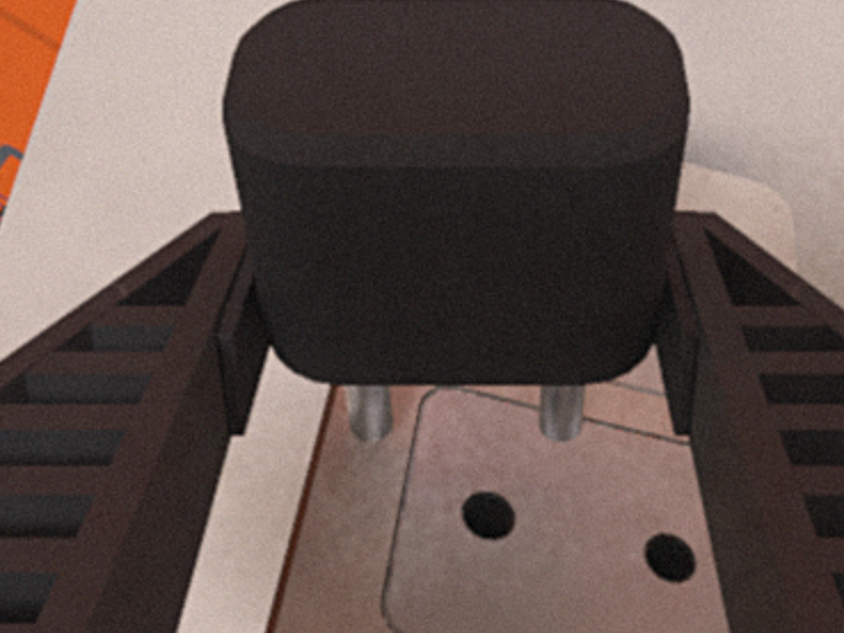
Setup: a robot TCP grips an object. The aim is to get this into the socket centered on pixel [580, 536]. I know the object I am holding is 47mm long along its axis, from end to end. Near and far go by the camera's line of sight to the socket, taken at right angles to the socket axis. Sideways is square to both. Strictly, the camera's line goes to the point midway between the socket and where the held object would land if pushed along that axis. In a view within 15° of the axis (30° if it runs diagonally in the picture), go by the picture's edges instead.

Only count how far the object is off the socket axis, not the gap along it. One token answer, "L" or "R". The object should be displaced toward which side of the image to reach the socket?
R
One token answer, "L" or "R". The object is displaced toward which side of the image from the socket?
L
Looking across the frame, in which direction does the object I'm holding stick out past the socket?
To the left.
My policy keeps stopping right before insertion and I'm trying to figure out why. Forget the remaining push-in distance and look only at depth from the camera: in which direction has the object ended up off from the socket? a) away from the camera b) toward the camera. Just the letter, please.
a
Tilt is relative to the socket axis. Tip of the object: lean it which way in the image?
Left
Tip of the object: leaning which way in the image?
Right
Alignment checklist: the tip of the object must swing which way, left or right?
left
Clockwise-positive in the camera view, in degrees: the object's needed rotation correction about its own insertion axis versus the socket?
6.8°
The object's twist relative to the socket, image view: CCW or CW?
CCW
